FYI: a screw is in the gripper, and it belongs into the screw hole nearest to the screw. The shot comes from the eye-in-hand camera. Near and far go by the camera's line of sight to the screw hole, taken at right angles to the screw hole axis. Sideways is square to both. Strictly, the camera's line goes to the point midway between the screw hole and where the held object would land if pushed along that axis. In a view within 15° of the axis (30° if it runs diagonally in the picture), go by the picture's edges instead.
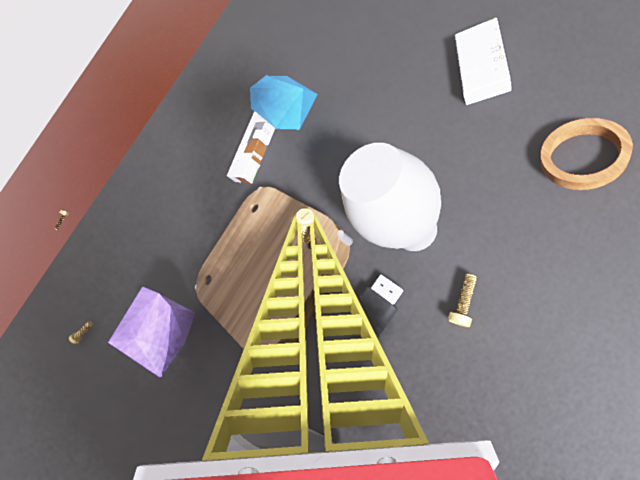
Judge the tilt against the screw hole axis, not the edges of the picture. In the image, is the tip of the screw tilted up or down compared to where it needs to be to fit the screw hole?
down
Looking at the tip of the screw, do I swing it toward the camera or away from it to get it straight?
Toward
